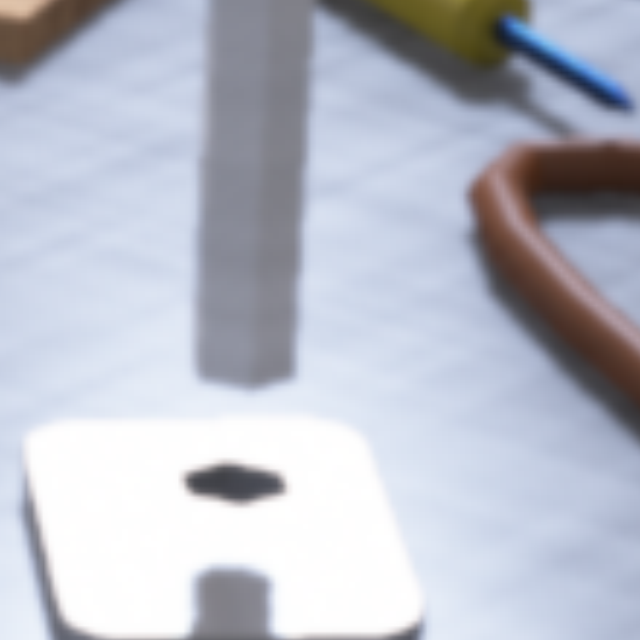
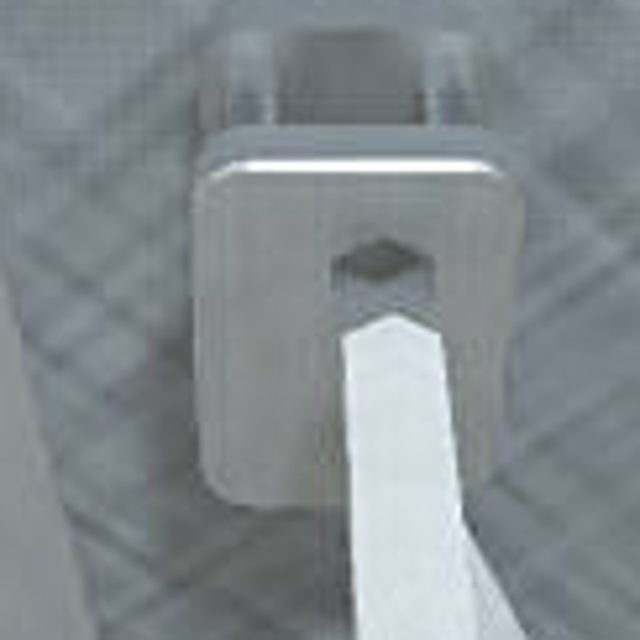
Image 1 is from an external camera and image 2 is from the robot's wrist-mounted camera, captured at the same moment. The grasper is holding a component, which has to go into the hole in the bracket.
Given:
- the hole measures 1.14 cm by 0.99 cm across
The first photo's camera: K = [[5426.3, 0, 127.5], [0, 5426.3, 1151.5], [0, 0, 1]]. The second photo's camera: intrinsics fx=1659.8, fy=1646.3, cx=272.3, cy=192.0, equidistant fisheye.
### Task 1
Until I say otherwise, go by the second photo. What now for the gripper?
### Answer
It's lined up and straight, so push it straight in.
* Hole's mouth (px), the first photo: (234, 483)
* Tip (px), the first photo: (242, 370)
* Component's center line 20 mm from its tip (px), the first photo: (253, 155)
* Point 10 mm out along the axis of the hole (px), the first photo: (239, 379)
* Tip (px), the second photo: (391, 357)
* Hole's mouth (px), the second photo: (382, 283)
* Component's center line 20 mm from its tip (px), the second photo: (404, 514)
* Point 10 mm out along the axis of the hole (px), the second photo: (387, 350)
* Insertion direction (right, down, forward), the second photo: [0.00, -0.58, 0.82]
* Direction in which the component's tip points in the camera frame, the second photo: [0.00, -0.58, 0.82]
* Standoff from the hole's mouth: 10.9 mm
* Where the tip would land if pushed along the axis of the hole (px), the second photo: (384, 283)
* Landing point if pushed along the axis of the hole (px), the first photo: (237, 483)
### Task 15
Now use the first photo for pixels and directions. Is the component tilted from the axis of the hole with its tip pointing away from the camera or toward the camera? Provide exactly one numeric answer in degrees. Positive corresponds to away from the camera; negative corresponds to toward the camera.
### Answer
0
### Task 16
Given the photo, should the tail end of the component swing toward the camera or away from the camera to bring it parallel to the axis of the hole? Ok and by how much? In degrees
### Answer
0°
